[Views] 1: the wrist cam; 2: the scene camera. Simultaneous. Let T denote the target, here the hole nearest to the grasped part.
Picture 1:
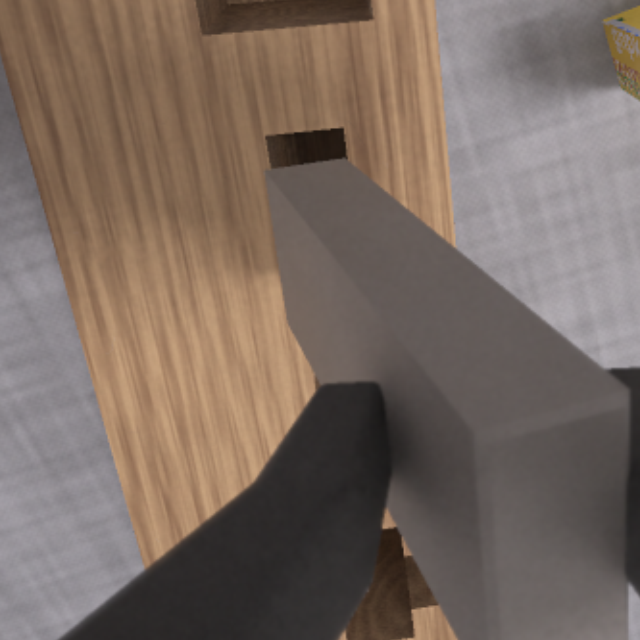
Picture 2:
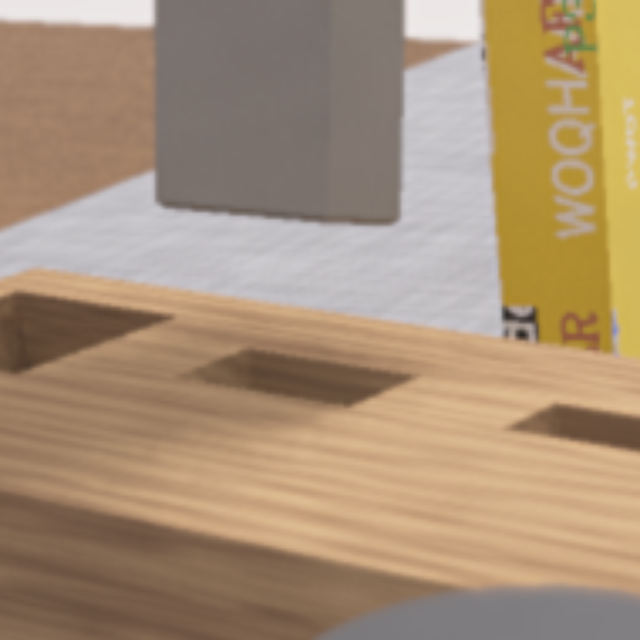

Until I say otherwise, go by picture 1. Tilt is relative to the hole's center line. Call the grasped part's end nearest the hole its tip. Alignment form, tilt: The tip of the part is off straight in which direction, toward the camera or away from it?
The tip is off straight by 4° away from the camera.

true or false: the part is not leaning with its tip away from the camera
false

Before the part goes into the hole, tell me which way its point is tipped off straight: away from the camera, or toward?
Away

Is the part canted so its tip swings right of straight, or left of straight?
Left
